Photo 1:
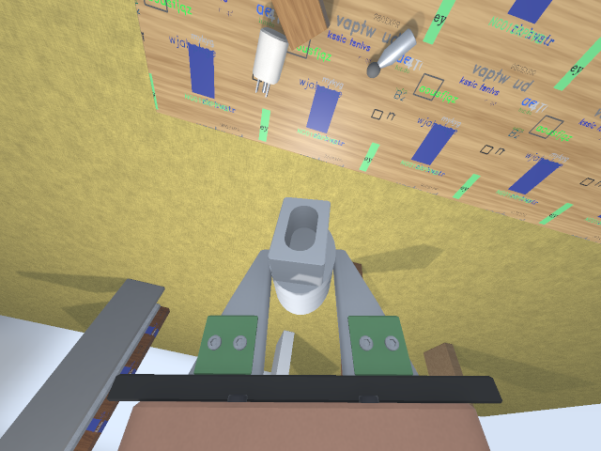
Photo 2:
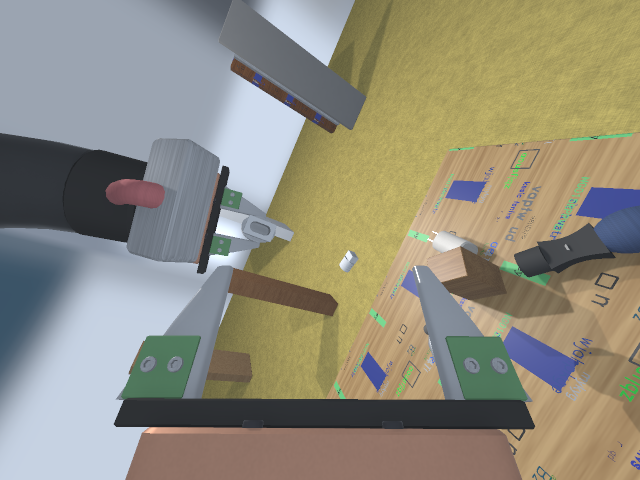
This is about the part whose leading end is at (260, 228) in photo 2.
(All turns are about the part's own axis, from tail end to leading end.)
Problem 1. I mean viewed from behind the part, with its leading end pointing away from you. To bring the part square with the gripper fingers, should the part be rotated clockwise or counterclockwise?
Clockwise
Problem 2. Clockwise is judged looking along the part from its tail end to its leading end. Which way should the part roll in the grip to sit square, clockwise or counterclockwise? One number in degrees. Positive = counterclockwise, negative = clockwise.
-8
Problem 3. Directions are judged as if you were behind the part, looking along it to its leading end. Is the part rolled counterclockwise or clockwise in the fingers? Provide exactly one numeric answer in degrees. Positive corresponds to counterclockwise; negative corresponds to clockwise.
8
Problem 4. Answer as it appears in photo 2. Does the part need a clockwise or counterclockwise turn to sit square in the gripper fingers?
Counterclockwise
